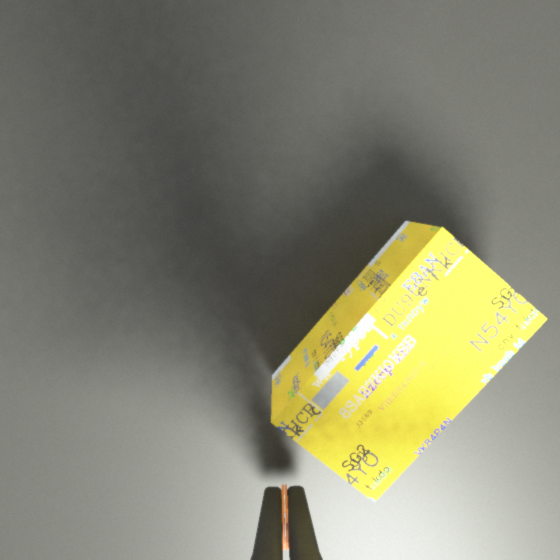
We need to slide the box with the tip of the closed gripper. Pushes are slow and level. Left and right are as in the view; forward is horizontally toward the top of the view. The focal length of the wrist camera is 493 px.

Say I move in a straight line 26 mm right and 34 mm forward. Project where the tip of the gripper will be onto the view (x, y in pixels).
(369, 397)

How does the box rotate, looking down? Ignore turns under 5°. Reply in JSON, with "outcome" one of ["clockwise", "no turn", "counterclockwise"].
{"outcome": "counterclockwise"}

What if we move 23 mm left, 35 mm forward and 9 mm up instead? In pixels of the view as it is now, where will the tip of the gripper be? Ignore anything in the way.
(205, 407)

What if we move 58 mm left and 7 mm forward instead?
(102, 477)

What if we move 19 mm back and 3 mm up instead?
(284, 555)
